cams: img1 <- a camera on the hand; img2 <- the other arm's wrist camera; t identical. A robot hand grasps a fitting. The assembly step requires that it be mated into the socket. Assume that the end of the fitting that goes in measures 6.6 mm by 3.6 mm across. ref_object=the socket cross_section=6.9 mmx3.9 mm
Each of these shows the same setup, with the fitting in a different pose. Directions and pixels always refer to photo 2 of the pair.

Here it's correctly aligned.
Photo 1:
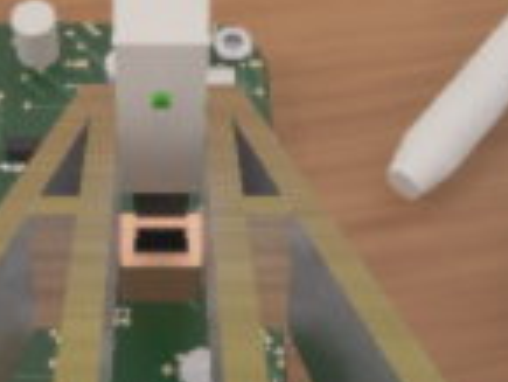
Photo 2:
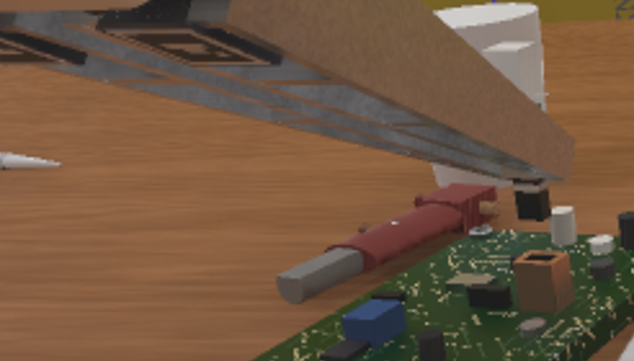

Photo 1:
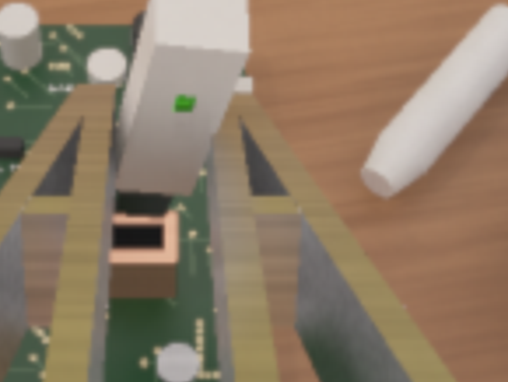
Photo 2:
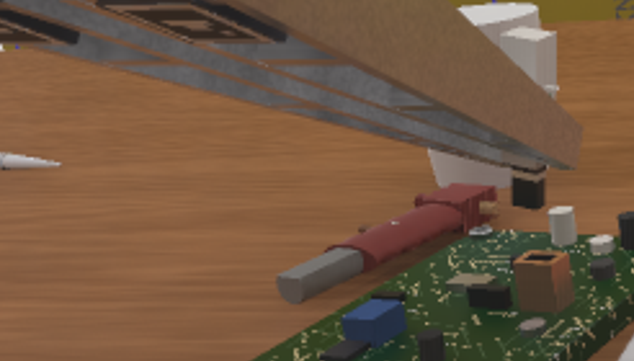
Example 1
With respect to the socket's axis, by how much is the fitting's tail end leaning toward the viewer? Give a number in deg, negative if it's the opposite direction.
6

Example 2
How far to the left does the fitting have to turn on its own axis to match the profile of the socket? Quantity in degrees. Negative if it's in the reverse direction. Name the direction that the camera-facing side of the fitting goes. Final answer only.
0

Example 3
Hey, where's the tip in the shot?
(528, 205)

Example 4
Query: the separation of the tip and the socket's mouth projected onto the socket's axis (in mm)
13.3 mm

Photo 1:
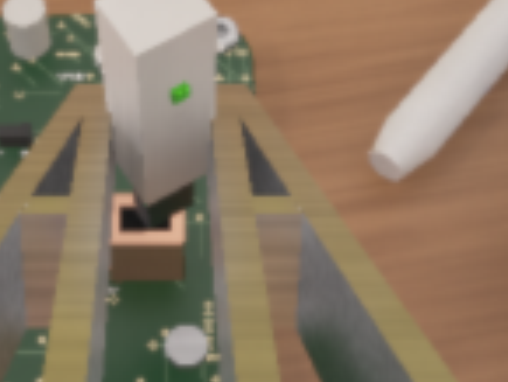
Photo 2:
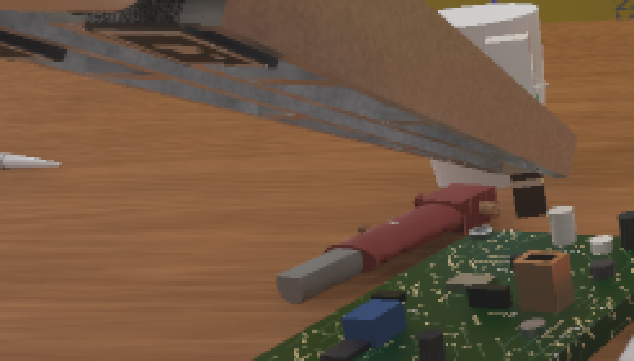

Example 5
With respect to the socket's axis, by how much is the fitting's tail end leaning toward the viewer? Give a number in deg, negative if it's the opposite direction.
0

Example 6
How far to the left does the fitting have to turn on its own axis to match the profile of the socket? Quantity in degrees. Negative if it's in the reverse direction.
31

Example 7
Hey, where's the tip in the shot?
(532, 214)

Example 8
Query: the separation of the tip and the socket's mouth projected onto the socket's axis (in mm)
12.3 mm

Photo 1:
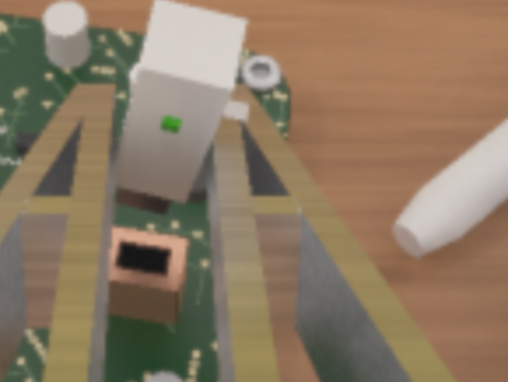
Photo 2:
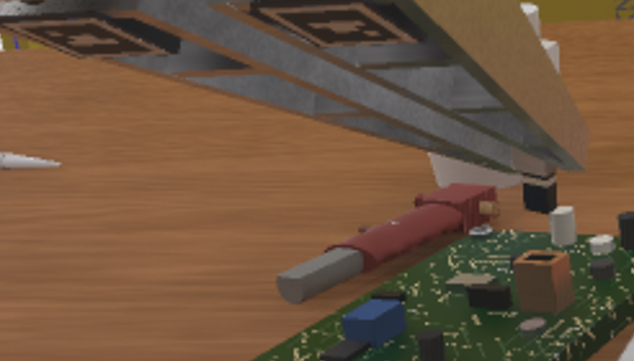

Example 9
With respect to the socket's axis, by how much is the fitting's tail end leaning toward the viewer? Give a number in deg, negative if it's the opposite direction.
9

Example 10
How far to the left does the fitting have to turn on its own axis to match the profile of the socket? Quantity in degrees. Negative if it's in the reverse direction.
-1

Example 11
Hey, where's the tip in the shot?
(540, 209)

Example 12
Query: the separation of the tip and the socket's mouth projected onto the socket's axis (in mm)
10.5 mm

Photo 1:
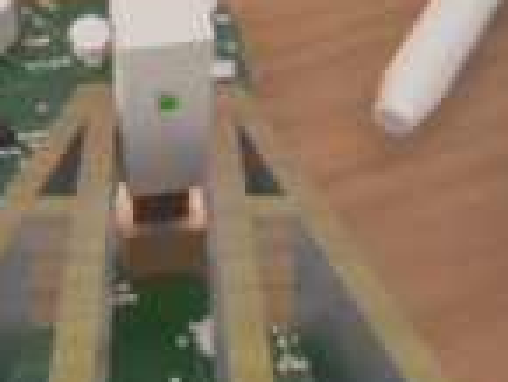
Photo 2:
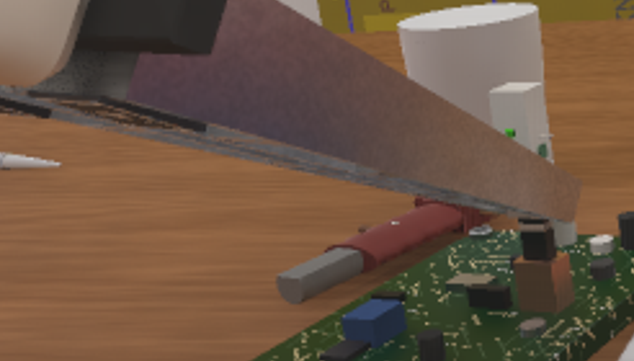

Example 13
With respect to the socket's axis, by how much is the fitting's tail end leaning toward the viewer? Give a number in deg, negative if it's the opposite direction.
0

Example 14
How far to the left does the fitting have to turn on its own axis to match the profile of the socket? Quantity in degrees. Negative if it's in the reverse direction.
0

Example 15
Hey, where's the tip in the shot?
(540, 256)

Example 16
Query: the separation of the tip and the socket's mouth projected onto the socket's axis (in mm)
0.2 mm

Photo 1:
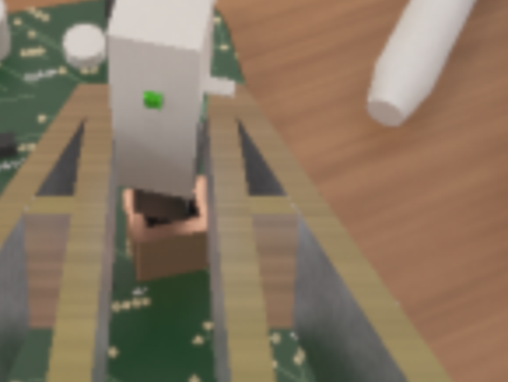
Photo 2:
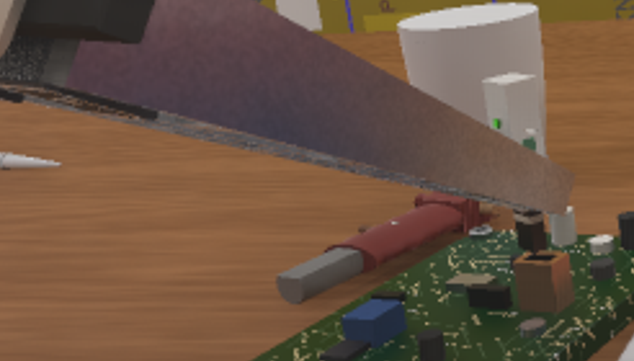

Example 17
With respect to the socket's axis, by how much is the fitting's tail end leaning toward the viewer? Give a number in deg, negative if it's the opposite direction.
0

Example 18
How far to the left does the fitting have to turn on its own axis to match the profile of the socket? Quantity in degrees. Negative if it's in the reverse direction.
-24

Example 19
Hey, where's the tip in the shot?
(533, 248)

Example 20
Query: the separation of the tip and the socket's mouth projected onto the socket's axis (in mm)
2.3 mm
